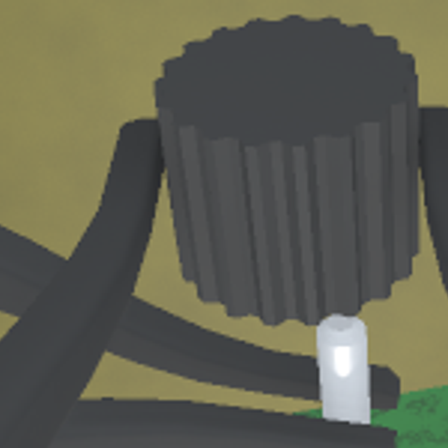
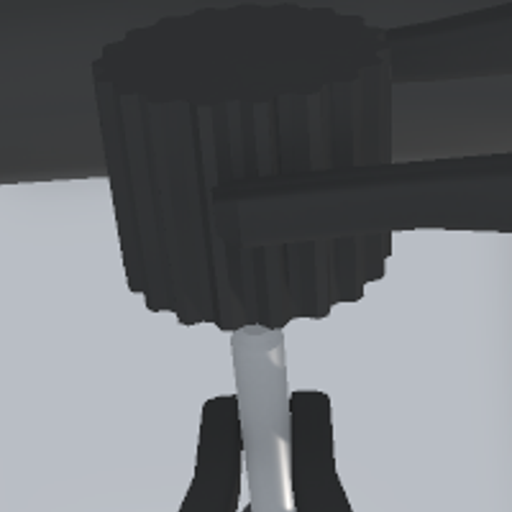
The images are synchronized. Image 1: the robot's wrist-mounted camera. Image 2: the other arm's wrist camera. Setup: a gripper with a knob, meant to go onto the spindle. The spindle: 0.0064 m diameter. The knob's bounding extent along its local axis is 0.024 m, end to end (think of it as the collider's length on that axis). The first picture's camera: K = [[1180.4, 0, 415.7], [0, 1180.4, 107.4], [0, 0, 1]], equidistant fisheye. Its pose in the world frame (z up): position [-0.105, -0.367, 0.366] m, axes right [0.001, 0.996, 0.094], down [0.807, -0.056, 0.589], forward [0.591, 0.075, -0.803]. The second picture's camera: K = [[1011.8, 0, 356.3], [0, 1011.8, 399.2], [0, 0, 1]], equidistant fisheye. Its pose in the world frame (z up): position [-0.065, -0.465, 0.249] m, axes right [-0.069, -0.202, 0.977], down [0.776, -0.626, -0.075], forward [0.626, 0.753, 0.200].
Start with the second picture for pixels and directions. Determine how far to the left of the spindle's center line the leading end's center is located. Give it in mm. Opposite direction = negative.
-0.9

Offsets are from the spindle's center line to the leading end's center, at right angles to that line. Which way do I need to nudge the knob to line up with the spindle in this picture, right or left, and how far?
Left, 0.9 mm

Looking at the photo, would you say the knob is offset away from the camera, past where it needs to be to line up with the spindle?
No

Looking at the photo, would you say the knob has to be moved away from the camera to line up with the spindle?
Yes
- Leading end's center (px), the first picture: (298, 246)
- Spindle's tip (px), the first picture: (340, 322)
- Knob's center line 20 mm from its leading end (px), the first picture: (287, 103)
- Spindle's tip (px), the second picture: (256, 327)
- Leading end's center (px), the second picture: (257, 253)
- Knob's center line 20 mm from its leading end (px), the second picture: (242, 81)
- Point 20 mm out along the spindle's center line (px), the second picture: (242, 178)
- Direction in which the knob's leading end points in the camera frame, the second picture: [0.02, 0.77, 0.64]
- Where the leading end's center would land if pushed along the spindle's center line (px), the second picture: (265, 348)
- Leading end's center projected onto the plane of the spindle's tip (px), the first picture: (305, 327)
